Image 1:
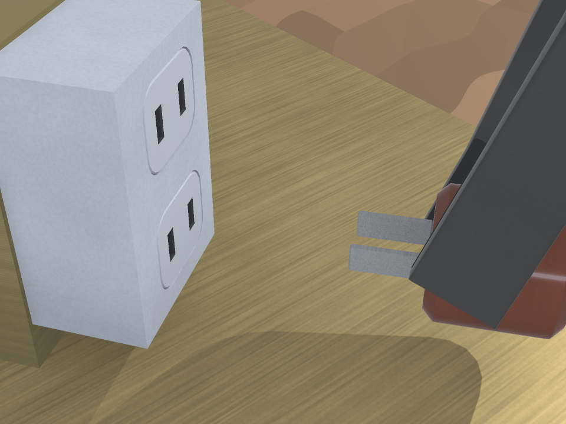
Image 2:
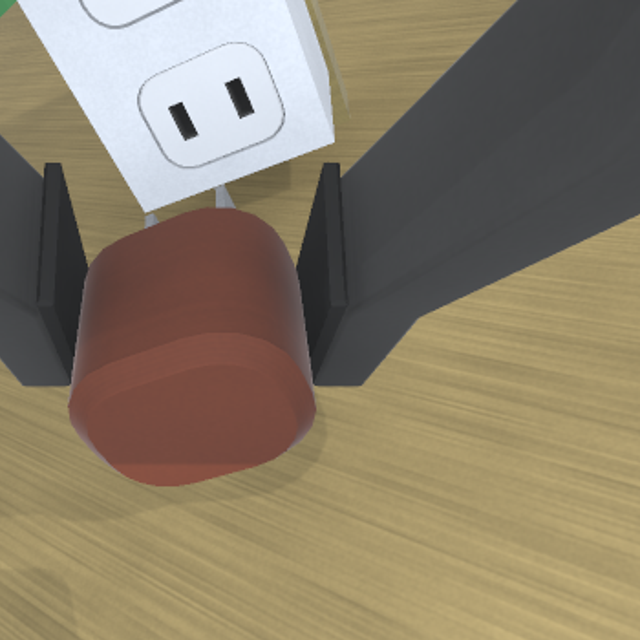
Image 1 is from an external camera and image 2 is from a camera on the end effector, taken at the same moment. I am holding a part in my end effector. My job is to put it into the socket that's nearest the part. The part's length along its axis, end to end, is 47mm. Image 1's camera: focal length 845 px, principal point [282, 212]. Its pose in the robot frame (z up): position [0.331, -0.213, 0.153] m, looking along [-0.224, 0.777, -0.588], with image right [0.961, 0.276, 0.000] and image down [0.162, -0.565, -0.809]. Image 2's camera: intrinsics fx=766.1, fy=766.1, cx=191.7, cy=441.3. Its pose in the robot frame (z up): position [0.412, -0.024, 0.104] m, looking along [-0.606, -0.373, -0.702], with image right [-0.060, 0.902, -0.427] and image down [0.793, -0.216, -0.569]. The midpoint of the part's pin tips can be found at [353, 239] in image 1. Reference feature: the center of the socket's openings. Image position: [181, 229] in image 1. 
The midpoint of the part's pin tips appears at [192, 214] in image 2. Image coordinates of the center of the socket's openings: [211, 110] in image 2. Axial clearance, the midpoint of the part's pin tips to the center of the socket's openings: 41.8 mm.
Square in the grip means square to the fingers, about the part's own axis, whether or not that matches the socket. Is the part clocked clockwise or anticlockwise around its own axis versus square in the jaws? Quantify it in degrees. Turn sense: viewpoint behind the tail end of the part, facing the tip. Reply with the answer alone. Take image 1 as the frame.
anticlockwise, 25°

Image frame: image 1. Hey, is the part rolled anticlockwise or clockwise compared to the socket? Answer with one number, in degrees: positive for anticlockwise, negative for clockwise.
0

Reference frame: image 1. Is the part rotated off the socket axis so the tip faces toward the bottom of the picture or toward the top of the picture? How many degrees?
down, 2°

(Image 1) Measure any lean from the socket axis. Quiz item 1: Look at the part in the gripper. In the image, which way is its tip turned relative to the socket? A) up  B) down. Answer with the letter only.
B

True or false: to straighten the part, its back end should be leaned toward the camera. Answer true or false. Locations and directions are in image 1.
true
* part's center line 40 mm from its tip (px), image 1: [534, 264]
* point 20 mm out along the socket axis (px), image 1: [260, 243]
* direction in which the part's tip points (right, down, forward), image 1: [-0.98, -0.13, 0.17]
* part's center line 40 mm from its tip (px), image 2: [192, 391]
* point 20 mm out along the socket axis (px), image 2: [206, 166]
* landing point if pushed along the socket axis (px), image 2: [204, 86]
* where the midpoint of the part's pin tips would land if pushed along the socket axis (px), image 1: [181, 209]
